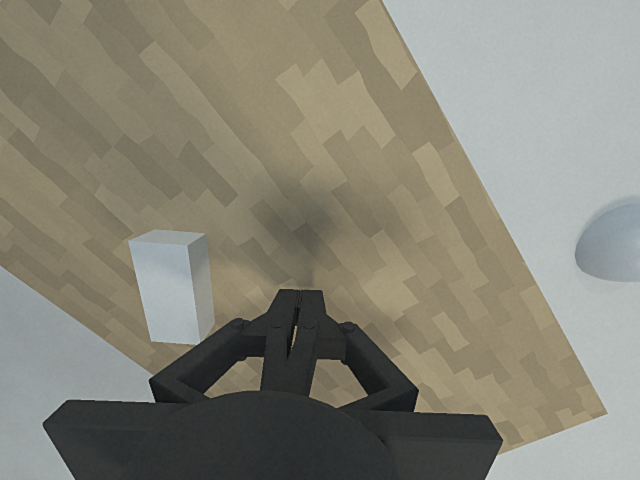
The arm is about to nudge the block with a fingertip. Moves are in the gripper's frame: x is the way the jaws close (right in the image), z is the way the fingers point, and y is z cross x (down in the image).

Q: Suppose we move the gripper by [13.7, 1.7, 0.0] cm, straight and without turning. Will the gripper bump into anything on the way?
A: No
